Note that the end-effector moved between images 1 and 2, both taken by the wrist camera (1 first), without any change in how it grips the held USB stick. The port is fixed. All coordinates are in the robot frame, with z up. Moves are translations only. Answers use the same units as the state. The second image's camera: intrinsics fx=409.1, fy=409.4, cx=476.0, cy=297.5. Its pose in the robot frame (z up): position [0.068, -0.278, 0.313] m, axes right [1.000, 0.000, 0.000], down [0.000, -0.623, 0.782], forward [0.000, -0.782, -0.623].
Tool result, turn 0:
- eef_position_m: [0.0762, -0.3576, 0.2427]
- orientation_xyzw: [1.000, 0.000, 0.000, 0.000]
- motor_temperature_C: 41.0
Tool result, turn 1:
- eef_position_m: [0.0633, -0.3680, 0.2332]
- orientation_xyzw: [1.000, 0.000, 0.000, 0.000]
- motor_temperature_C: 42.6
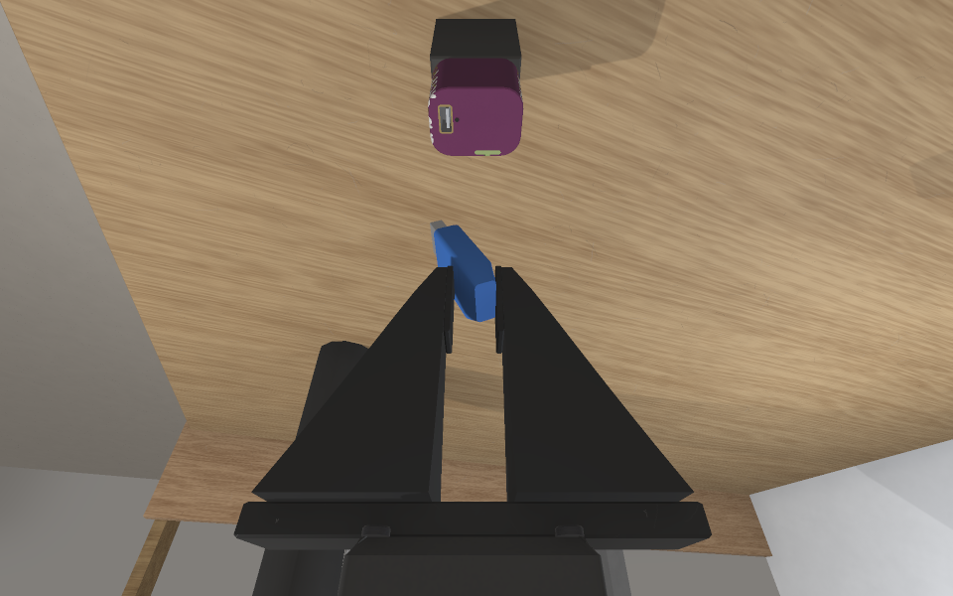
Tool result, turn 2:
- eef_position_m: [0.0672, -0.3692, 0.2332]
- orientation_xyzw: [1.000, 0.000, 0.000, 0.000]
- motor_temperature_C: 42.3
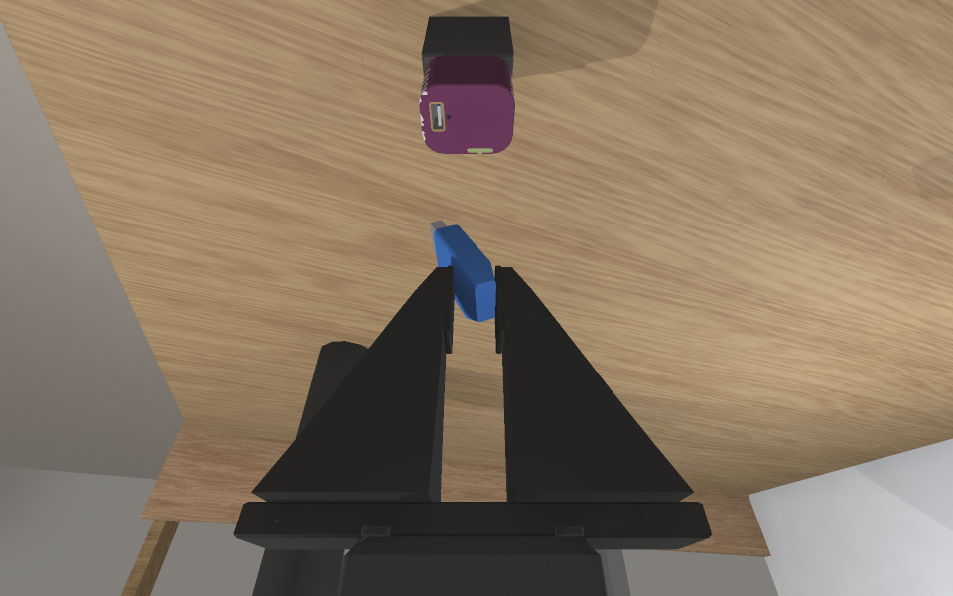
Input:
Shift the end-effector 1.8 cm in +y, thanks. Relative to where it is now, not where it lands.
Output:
[0.0000, 0.0180, 0.0000]
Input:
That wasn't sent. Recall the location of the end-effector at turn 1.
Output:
[0.0633, -0.3680, 0.2332]
